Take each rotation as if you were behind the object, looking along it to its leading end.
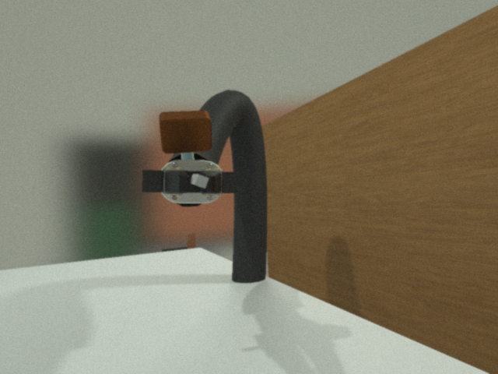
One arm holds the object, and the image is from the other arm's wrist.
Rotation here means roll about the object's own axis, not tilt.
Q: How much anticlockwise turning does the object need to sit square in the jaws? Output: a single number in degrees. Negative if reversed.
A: -19
